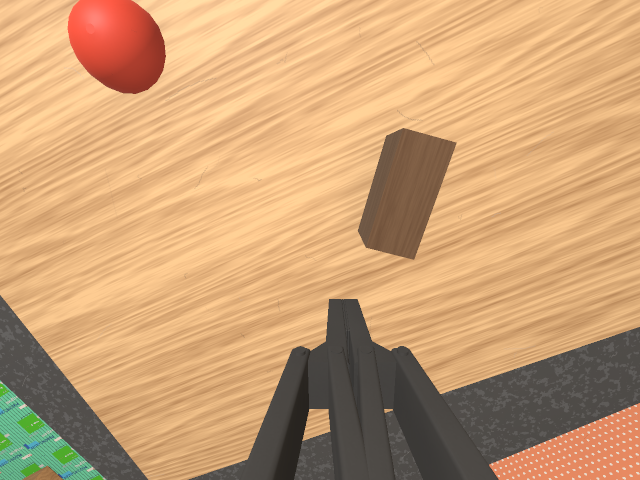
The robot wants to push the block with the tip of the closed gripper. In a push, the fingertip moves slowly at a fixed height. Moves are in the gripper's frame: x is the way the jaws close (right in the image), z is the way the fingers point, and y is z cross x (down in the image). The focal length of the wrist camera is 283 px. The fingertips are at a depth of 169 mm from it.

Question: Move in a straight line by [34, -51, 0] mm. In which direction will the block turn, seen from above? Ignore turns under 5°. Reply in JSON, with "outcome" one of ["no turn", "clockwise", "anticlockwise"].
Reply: {"outcome": "anticlockwise"}
